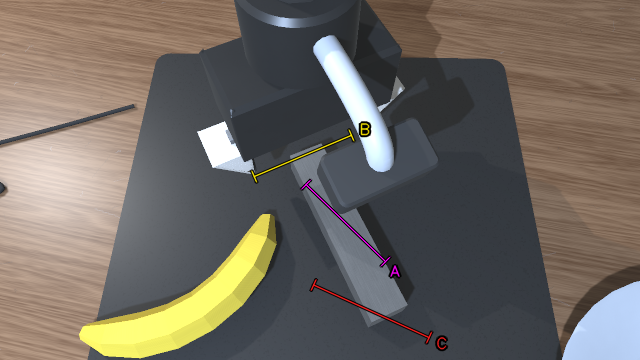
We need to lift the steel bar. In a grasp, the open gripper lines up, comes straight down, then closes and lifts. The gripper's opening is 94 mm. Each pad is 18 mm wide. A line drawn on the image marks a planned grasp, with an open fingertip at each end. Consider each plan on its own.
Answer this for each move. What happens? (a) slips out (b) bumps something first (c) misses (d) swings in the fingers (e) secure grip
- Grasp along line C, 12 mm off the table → a
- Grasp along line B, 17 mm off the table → d
